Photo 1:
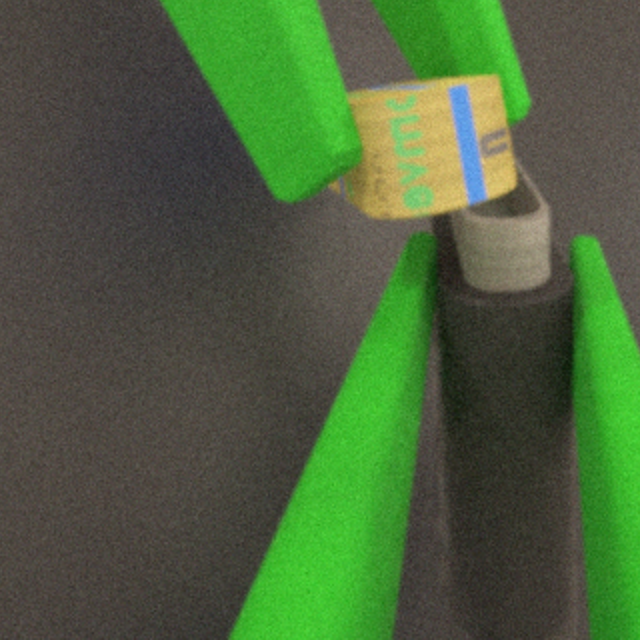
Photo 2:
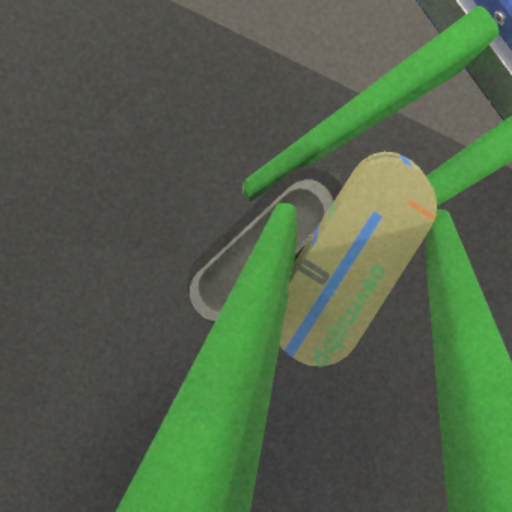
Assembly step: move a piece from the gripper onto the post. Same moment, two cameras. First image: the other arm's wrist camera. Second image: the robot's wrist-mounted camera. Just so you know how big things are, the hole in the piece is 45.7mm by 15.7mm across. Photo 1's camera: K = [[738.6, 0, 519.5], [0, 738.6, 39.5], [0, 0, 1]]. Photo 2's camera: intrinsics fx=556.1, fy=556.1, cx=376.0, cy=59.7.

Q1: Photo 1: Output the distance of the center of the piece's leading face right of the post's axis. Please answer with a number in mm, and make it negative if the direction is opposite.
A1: -13
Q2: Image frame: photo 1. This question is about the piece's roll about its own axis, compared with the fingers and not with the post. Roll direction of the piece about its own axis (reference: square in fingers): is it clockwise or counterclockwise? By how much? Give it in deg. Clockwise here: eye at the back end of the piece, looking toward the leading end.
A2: clockwise, 31°
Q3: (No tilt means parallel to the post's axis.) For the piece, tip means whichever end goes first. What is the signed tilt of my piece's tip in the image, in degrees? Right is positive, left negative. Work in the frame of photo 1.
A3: 9°
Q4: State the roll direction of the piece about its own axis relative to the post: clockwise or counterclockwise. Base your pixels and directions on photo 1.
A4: counterclockwise
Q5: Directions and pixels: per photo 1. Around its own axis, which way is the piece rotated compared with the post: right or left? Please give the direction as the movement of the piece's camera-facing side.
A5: right
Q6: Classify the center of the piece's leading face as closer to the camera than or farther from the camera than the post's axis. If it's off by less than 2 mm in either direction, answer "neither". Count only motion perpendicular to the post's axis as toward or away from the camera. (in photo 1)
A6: closer
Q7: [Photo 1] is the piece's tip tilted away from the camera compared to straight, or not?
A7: no
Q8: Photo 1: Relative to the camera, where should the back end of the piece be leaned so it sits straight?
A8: Toward the camera
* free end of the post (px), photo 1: [493, 183]
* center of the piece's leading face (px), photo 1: [412, 184]
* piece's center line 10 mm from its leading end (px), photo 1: [401, 120]
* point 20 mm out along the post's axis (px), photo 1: [491, 75]
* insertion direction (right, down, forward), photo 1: [0.01, 0.99, 0.10]
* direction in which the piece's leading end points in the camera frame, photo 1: [0.17, 0.98, 0.00]
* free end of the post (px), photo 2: [262, 248]
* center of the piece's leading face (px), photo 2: [354, 242]
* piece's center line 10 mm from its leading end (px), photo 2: [355, 256]
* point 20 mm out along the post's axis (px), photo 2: [248, 260]
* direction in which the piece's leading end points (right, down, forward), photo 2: [-0.05, 0.01, 1.00]
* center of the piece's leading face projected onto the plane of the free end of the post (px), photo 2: [354, 239]
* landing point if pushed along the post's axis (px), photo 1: [413, 224]
